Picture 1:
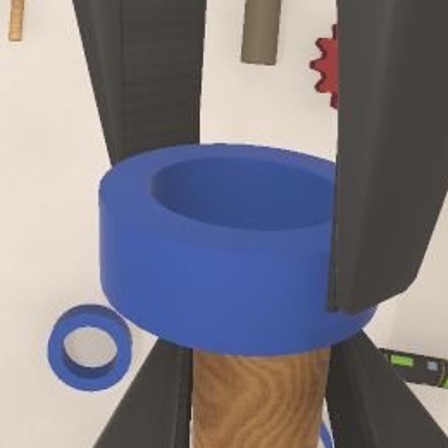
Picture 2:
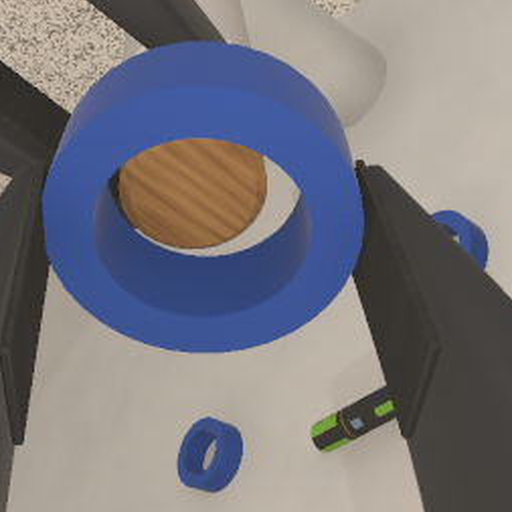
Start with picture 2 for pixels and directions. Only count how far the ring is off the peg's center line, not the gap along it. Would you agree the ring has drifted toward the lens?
Yes
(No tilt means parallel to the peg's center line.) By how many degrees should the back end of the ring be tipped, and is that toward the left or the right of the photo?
4°, toward the right.
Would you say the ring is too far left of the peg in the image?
No
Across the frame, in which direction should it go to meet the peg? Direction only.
left
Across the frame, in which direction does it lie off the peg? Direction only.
right
